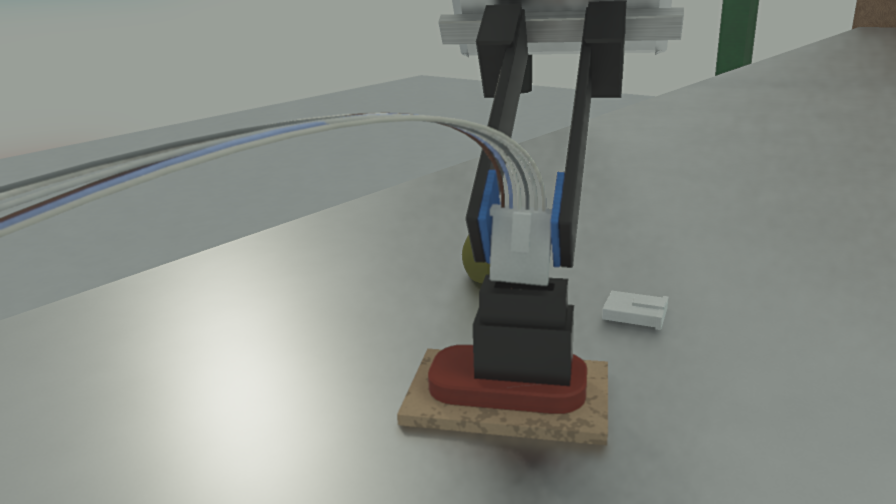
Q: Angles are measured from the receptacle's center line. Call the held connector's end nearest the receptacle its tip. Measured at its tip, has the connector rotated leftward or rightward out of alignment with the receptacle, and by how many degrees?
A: Leftward, 4°
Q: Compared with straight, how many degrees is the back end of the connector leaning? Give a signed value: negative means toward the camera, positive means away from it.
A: +3°
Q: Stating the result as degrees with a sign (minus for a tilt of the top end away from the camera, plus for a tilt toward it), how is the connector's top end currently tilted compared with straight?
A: -3°
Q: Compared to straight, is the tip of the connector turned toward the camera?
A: Yes
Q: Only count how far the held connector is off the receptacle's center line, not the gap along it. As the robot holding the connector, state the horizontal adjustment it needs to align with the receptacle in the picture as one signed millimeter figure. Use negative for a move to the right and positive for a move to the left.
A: -1.7 mm
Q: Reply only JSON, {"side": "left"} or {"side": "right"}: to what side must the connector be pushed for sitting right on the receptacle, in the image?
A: {"side": "right"}
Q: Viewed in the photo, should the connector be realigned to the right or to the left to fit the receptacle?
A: Right
